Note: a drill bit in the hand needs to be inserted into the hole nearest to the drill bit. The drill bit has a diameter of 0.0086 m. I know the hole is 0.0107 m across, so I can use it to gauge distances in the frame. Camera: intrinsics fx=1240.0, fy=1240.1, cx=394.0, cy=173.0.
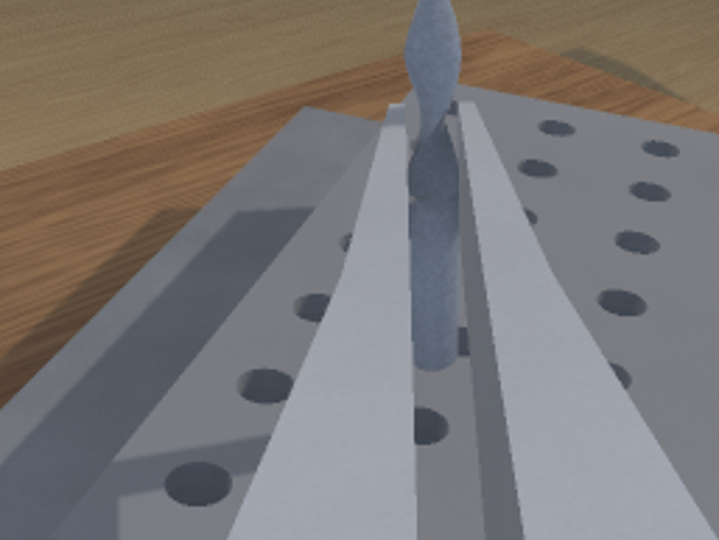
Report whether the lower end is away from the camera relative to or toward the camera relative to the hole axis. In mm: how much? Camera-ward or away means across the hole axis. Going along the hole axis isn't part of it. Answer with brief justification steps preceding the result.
Lower end at [432, 359], hole at [418, 425]
Gap along the axis ≈ 13.3 mm
Pushed straight in, it lands at [424, 423]
Its miss has a component of 2.9 px away from the camera
Scale that way ≈ 3.51 px/mm
Offset = 2.9 / 3.51 = 0.8 mm
=> Away, 0.8 mm

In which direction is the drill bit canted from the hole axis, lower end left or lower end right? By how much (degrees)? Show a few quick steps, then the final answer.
Lower end at [432, 359]
50 mm back along its center line: [432, 85]
If it were straight, that would be at [466, 86]
The difference has a component of 33.7 px left
At about 6.58 px/mm, that's 33.7 / 6.58 = 5.1 mm
Its rear end leans asin(5.1 / 50) = 6° that way, so its lower end points right
=> Right, 6°
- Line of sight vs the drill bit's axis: 55°
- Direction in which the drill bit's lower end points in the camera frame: [0.01, 0.90, 0.44]
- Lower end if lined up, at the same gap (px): [426, 361]
